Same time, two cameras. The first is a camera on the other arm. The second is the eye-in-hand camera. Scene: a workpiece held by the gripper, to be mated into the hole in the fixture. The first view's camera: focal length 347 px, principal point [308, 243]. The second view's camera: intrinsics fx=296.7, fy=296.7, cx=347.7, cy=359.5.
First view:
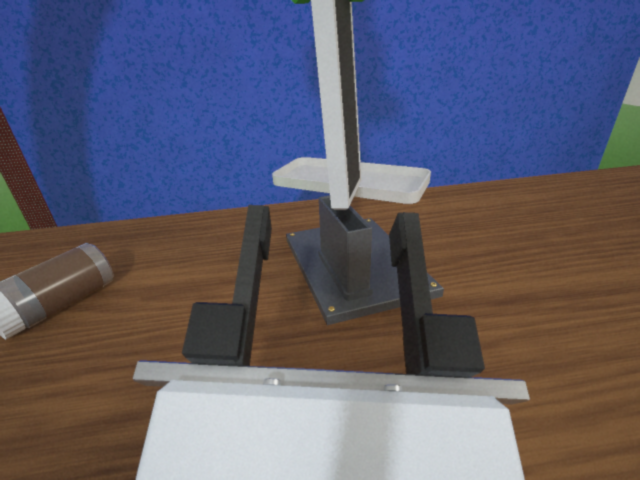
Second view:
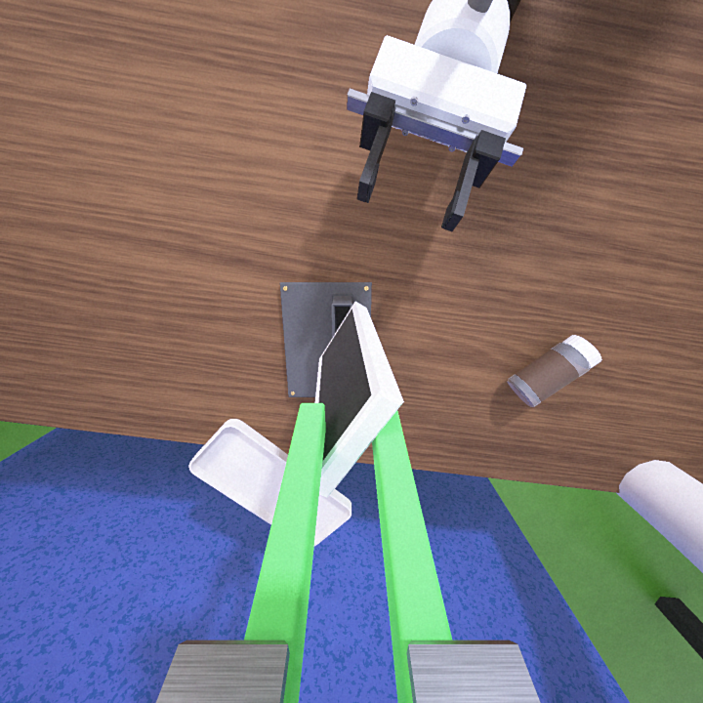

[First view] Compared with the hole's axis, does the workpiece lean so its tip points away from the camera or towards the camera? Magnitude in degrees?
4 deg towards

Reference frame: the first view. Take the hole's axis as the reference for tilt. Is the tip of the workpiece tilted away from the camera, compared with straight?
No

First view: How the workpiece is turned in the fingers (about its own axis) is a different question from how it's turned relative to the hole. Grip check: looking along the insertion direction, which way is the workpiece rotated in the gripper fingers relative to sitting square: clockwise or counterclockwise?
Clockwise

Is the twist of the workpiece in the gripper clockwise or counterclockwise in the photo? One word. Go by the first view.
clockwise

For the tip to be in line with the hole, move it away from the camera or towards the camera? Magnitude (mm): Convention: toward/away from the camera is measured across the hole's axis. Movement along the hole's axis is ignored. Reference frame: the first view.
10 mm away

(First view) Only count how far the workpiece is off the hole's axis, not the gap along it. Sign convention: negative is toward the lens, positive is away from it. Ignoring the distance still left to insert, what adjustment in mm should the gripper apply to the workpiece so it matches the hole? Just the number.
10

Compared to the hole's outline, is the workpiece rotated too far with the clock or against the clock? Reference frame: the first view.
with

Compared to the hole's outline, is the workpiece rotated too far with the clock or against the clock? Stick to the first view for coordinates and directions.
with

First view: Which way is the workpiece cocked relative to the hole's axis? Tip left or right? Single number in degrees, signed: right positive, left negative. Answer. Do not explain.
4

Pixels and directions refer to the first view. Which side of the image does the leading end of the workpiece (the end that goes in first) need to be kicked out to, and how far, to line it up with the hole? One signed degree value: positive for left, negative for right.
4°

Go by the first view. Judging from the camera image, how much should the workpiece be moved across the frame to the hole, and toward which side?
4 mm toward the left

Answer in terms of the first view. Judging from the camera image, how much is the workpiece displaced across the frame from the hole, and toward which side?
4 mm toward the right
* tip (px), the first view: [348, 194]
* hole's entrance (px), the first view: [342, 210]
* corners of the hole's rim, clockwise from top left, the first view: [321, 197], [337, 195], [367, 226], [349, 230]
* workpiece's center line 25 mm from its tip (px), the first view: [345, 158]
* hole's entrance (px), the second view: [342, 340]
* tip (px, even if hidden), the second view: [342, 333]
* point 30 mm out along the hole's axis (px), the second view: [341, 351]
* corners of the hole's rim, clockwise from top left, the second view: [334, 306], [349, 306], [349, 371], [335, 372]
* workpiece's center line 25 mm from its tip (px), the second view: [343, 345]
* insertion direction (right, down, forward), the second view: [-0.01, -0.34, 0.94]
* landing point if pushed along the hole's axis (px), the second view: [342, 328]
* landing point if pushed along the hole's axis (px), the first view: [348, 216]

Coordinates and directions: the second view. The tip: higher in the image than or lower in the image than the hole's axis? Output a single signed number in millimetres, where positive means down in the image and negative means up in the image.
-10

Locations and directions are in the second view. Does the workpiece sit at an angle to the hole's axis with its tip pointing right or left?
left
